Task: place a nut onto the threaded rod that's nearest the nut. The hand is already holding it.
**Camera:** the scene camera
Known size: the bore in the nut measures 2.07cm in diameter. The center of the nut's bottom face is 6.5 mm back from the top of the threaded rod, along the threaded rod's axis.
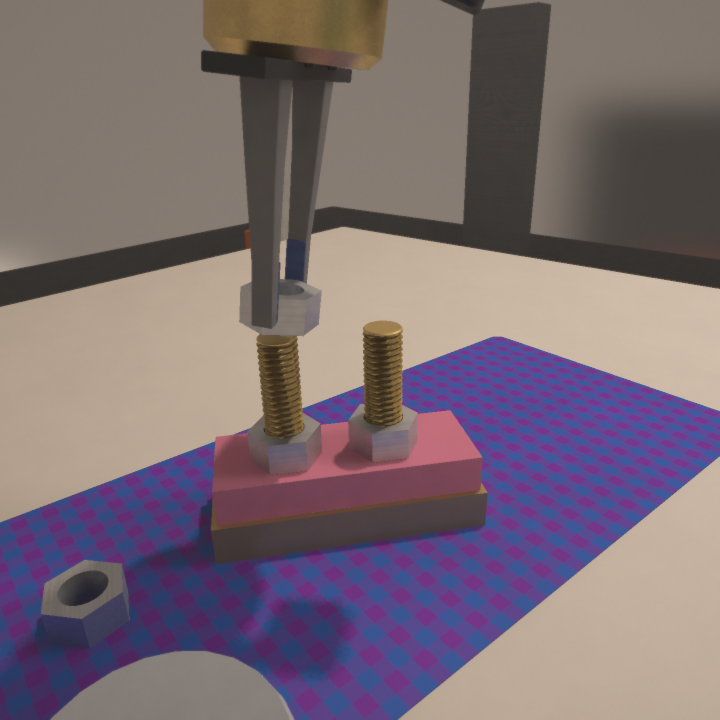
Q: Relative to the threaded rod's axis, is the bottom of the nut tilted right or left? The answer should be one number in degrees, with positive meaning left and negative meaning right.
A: 8
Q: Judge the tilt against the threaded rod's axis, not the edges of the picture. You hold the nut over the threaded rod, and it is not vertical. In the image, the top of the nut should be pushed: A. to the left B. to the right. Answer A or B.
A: A
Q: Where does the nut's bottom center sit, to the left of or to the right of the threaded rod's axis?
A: Right
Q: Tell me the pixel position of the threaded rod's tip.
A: x=276, y=336
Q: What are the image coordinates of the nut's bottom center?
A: x=279, y=323
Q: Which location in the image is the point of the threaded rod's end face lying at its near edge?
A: x=277, y=343
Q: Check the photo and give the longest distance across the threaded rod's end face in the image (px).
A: 39 px
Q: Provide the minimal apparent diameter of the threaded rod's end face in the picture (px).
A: 14 px
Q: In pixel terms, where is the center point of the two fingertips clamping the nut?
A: x=280, y=307
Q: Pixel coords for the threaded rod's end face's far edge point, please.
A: x=276, y=329
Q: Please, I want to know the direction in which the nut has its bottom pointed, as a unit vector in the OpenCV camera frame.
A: [-0.11, 0.92, 0.38]
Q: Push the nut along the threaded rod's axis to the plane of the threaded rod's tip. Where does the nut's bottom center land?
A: x=280, y=336
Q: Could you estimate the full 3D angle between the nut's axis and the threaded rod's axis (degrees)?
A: 8°
